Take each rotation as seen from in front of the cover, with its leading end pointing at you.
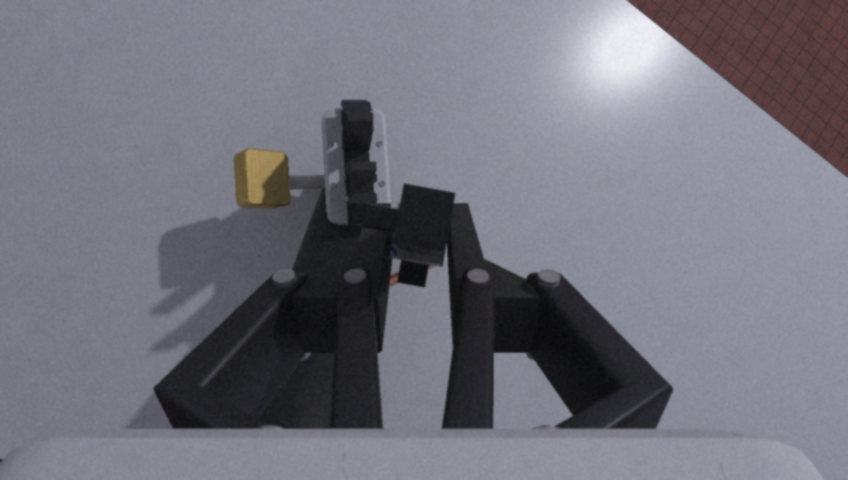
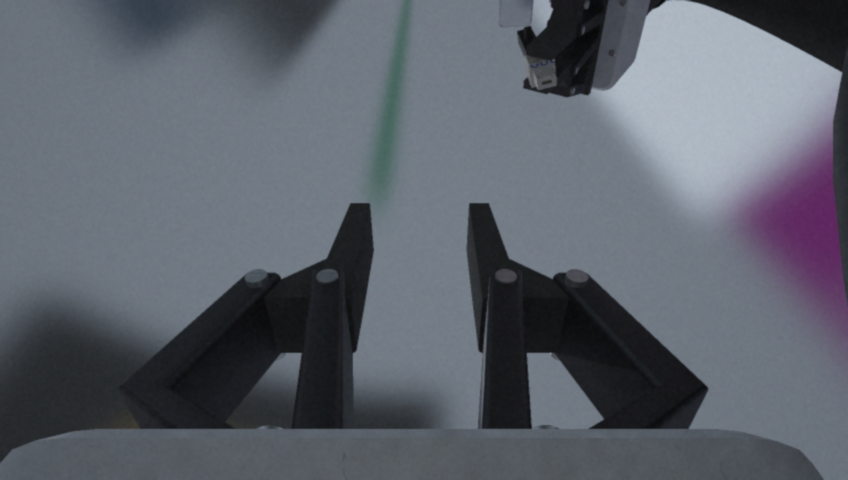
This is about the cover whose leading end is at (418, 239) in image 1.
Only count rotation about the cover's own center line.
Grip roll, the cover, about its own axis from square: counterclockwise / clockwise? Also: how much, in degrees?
counterclockwise, 10°
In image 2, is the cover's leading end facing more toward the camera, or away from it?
toward
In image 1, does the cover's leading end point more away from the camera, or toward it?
away
